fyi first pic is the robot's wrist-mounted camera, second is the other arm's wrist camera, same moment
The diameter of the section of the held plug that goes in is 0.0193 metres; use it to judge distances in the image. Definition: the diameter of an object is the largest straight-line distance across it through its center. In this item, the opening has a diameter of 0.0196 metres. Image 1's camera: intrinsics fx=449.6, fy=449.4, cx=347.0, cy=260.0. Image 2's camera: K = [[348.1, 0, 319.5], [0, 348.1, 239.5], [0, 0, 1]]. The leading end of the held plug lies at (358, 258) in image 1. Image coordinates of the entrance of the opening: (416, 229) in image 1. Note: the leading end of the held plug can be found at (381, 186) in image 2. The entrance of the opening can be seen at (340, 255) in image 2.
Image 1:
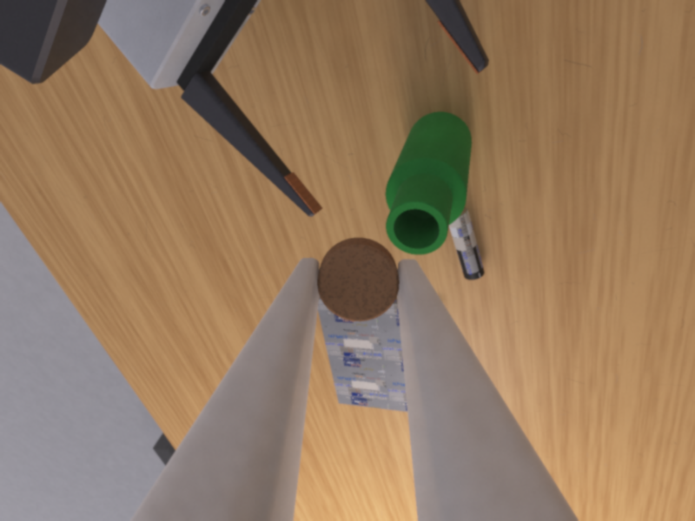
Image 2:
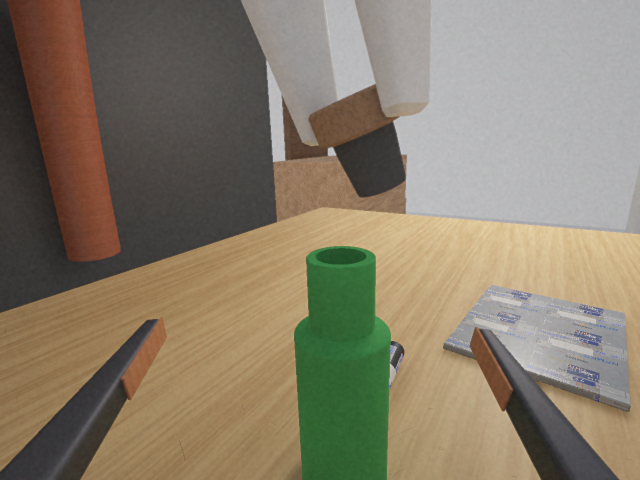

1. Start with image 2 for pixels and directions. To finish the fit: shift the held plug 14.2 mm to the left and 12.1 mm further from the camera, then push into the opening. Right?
Not yet. Swing the held plug's rear end 21 degrees to the right and 5 degrees further from the camera, pivoting on its leading end. Then make that move, and push it straight in.
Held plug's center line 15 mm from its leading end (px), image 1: (358, 271)
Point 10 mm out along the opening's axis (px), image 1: (412, 241)
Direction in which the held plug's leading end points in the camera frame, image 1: [0.03, -0.30, 0.95]
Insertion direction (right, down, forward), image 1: [0.25, -0.55, 0.79]
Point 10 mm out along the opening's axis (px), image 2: (340, 230)
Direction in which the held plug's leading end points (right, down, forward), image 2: [0.39, 0.87, 0.29]
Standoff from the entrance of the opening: 27.5 mm
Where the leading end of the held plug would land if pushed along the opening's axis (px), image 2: (380, 267)
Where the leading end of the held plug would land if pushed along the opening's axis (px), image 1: (373, 224)
